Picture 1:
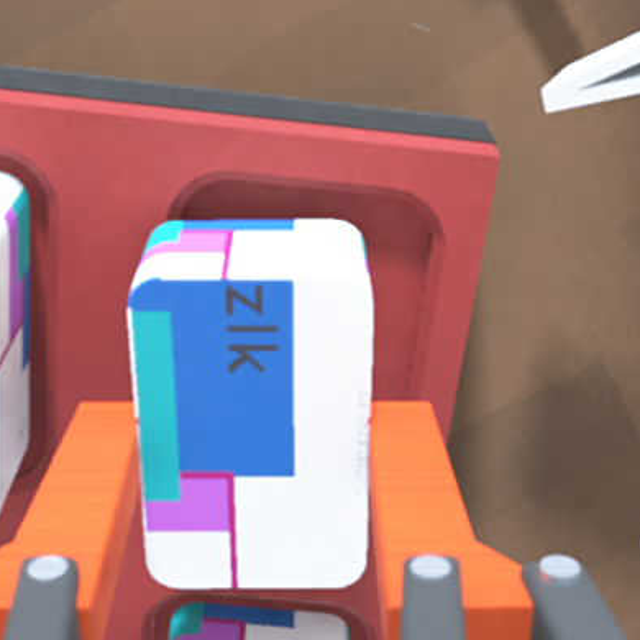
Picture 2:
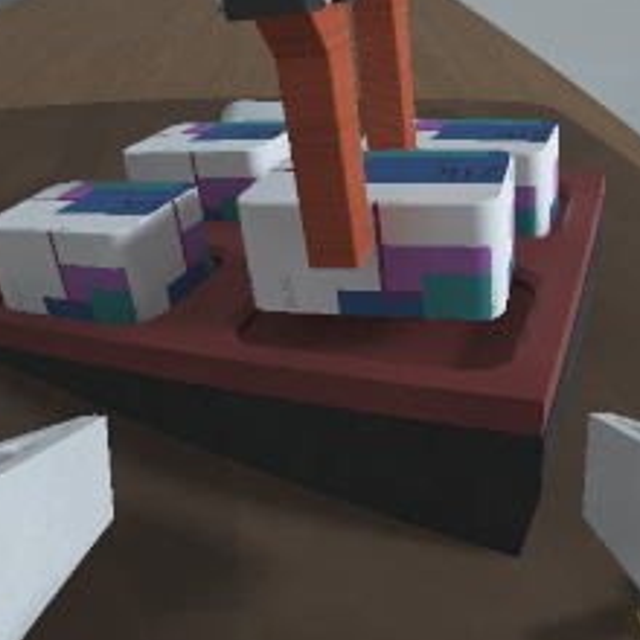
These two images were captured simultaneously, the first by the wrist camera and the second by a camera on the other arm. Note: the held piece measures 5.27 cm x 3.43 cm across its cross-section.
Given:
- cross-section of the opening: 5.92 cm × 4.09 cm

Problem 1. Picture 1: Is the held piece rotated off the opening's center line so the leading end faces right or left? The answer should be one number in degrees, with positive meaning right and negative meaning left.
0
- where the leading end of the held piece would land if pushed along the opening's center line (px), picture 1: (259, 365)
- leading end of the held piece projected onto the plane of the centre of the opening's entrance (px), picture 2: (390, 290)
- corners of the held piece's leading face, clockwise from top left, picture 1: (145, 220), (365, 220), (359, 508), (164, 508)
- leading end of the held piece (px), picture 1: (258, 373)
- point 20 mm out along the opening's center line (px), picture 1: (290, 417)
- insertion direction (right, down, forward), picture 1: [-0.01, -0.46, 0.89]
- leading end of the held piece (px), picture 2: (389, 279)
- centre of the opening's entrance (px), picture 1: (291, 362)
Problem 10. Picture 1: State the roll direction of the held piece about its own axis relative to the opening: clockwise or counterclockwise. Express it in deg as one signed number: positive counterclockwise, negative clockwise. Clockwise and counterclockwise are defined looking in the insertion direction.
6
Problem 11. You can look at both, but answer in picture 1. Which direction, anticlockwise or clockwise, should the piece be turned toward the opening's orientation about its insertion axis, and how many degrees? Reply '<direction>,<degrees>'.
clockwise,6
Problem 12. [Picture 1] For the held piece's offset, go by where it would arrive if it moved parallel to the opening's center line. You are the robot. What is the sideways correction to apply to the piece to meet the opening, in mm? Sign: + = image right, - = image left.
+5.4 mm
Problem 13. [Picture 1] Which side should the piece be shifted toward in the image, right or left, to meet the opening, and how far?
Right, 5.4 mm
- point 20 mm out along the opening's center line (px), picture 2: (378, 214)
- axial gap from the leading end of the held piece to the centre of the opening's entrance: 2.8 mm
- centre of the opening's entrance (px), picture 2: (387, 302)
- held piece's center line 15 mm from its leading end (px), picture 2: (383, 214)
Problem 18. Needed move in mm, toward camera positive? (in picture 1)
0.9 mm
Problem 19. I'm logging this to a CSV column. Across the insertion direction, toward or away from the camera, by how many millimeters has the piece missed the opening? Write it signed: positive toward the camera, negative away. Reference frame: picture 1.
-0.9
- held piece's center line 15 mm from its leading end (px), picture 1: (255, 414)
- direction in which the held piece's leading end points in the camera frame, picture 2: [0.11, 0.89, 0.44]
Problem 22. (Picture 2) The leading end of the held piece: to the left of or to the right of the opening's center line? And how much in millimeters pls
0.9 mm right
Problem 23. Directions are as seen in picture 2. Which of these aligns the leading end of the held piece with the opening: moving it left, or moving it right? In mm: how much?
0.9 mm left
